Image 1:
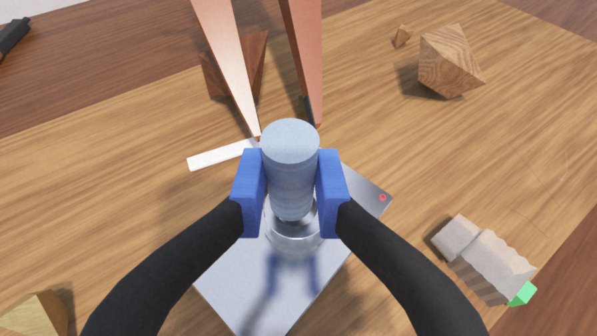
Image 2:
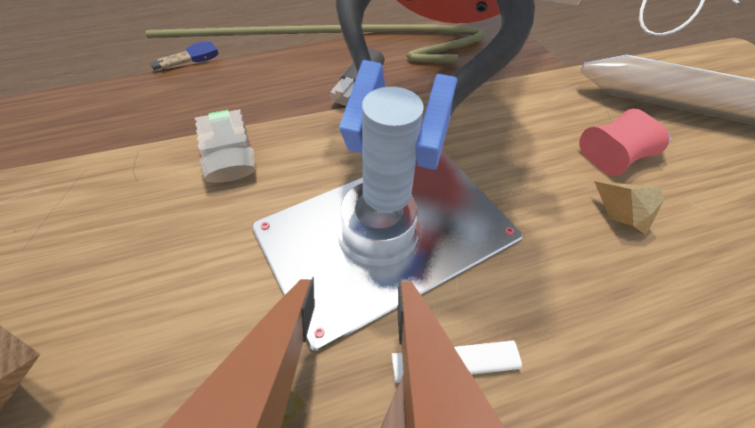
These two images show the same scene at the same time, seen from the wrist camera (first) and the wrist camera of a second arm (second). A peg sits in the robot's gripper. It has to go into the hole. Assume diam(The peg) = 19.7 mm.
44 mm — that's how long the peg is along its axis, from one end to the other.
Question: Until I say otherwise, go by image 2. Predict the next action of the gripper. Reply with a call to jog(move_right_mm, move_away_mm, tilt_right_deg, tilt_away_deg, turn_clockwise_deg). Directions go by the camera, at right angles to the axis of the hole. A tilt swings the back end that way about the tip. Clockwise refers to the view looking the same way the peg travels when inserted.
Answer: jog(-2.9, -1.0, 0, 0, 0)
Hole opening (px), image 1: (296, 206)
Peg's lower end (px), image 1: (291, 201)
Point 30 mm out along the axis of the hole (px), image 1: (297, 173)
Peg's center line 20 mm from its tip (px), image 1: (290, 177)
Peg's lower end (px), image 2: (387, 192)
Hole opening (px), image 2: (379, 208)
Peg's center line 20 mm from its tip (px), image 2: (389, 157)
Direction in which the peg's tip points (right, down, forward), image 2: [-0.03, 0.61, 0.79]
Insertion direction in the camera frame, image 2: [-0.03, 0.61, 0.79]
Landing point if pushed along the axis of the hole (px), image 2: (386, 206)
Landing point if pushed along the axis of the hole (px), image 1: (291, 210)
